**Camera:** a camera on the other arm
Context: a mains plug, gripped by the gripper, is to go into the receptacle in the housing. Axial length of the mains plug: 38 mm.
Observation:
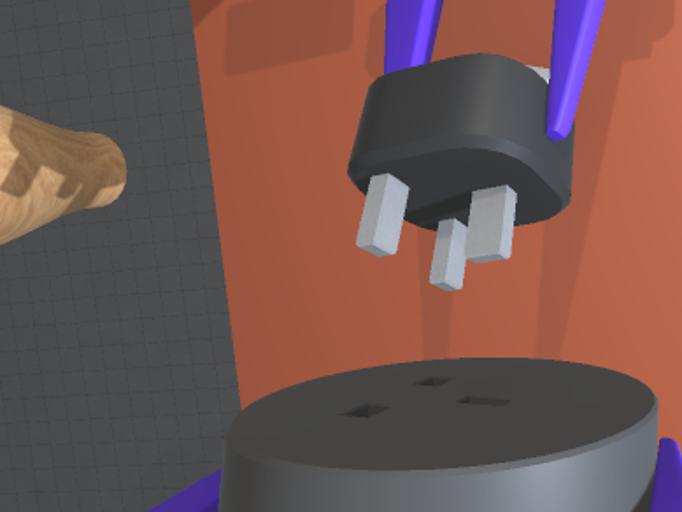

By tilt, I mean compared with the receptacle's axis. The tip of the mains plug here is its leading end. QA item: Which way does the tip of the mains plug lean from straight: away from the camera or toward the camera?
The tip leans 24° toward the camera.

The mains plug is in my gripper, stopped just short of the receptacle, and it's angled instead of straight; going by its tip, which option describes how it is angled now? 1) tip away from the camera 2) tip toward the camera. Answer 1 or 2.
2

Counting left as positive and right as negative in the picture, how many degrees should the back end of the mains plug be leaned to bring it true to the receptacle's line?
5°

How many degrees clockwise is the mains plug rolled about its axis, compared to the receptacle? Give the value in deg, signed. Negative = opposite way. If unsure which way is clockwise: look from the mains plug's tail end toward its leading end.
+7

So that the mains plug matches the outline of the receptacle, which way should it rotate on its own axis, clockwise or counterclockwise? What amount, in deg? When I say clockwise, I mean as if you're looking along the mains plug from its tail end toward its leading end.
7 degrees counterclockwise
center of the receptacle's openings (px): x=449, y=397
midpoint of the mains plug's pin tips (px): x=453, y=263
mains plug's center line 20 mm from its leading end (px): x=466, y=177
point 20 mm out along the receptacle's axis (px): x=455, y=293
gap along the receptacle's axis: 26 mm
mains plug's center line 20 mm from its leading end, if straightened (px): x=459, y=165
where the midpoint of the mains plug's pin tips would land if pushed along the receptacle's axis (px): x=446, y=395
